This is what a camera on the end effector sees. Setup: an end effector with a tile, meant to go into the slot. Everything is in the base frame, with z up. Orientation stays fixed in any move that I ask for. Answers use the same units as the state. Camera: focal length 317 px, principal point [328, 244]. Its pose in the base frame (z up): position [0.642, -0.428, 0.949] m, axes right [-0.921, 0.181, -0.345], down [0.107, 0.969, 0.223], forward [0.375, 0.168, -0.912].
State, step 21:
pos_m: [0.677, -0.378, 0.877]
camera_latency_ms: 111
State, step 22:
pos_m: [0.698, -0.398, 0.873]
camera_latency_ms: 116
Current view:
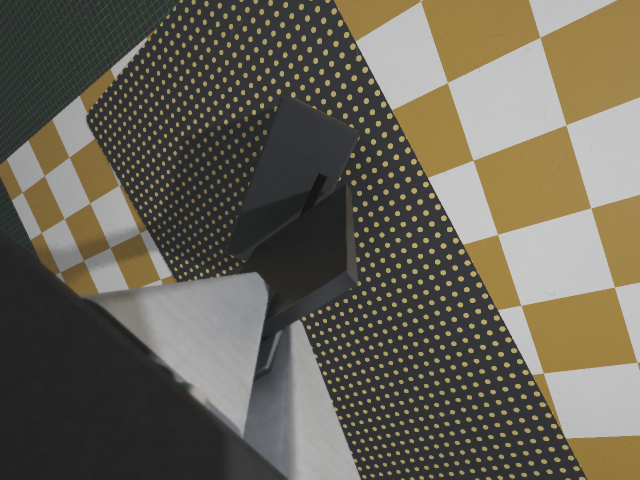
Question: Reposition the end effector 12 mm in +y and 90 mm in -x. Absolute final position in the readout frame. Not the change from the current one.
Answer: [0.608, -0.386, 0.873]

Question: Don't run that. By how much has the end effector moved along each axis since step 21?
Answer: [0.021, -0.020, -0.004]

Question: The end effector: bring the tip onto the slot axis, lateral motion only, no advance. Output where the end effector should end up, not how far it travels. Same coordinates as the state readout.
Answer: [0.702, -0.392, 0.873]

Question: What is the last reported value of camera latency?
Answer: 116 ms
